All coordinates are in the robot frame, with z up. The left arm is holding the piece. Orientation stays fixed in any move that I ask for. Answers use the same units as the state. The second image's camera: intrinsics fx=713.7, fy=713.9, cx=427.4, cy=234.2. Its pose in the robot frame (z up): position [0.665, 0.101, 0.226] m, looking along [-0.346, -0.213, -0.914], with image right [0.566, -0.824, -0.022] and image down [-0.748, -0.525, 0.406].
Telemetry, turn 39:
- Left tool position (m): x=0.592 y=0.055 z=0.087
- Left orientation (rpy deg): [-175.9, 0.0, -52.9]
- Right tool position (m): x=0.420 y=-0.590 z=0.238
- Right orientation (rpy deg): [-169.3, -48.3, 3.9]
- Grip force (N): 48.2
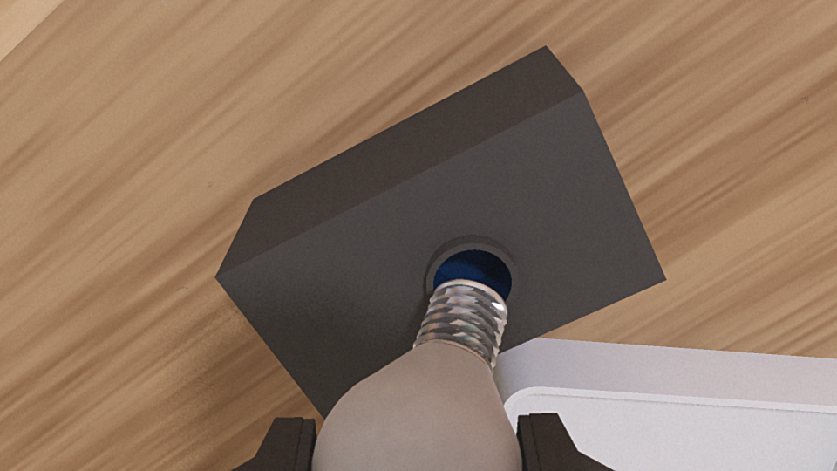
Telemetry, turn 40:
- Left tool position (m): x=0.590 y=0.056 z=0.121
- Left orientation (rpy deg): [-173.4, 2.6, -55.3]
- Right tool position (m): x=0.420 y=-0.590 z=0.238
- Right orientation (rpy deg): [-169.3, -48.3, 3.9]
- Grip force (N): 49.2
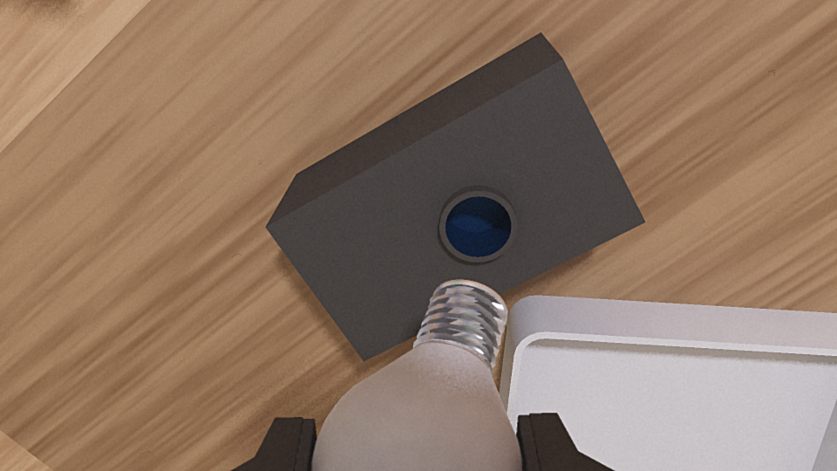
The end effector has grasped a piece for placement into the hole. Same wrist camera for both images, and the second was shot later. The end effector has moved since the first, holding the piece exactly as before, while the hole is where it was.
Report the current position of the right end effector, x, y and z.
x=0.420 y=-0.590 z=0.238
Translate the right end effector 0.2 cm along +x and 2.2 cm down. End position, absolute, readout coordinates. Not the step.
x=0.422 y=-0.590 z=0.216
